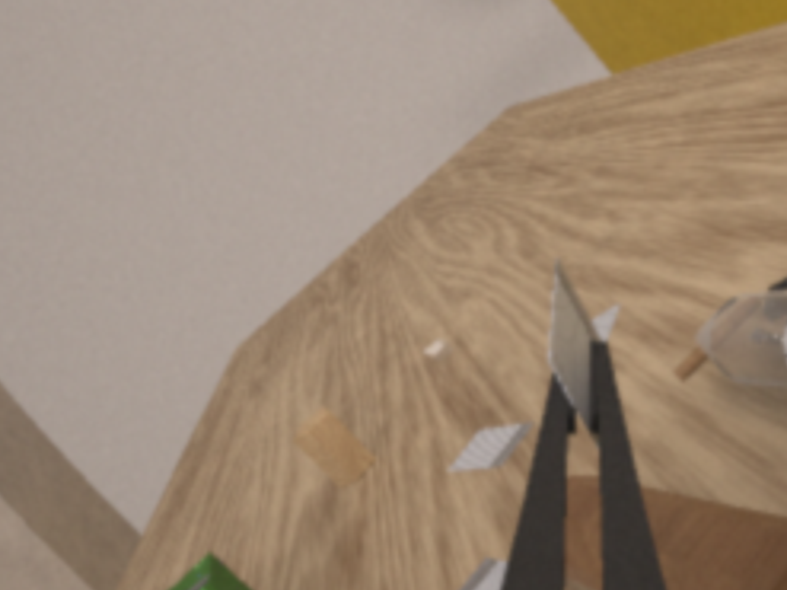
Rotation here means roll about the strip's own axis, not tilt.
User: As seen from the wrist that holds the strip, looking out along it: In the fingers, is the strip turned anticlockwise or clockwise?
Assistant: anticlockwise

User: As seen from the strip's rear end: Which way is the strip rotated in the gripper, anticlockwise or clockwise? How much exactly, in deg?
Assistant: 26 deg anticlockwise

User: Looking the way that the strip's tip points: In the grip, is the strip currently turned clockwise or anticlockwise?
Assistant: anticlockwise

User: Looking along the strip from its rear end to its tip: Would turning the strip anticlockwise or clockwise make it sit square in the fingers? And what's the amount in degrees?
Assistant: 26 deg clockwise
